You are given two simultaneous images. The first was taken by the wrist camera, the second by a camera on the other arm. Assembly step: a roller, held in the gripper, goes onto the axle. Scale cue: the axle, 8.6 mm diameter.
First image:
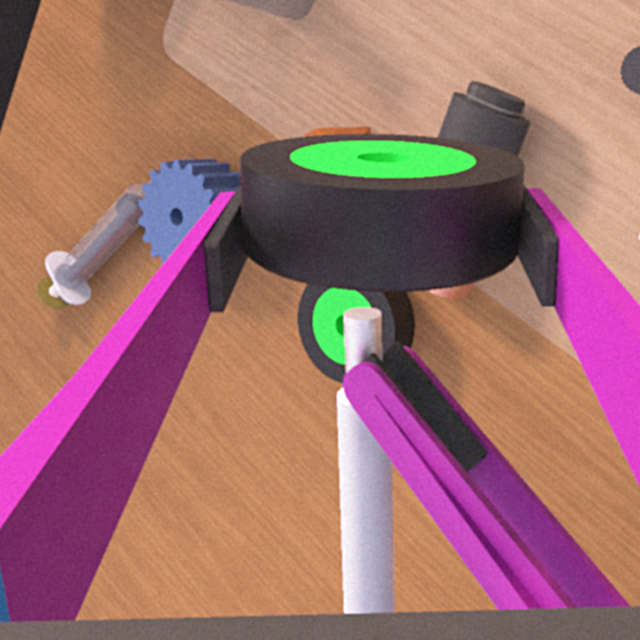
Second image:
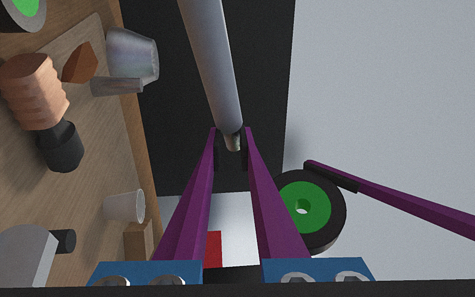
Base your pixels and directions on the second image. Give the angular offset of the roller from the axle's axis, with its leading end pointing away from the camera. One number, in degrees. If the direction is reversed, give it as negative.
+2

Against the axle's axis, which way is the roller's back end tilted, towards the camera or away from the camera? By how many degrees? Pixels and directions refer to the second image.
Towards, 2°

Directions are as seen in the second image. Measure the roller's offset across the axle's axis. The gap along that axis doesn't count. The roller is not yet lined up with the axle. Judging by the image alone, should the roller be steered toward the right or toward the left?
Toward the left

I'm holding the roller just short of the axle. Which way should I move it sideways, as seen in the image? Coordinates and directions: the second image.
Left.

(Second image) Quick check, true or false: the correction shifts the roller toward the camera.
False

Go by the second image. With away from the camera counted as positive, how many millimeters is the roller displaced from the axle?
-26 mm
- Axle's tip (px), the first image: (362, 313)
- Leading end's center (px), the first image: (380, 246)
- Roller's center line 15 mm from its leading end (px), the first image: (383, 161)
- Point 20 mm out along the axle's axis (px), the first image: (360, 229)
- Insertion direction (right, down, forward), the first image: [0.01, 0.96, 0.27]
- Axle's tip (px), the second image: (234, 144)
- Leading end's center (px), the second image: (302, 205)
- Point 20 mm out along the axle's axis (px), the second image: (238, 162)
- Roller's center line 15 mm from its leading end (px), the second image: (300, 215)
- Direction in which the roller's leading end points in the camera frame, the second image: [-0.11, -0.53, -0.84]
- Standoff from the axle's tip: 28 mm
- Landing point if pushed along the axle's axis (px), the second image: (306, 185)
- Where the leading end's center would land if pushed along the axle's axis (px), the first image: (383, 396)

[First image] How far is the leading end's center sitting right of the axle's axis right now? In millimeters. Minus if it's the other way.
+4

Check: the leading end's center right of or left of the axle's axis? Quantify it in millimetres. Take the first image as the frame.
Right, 4 mm
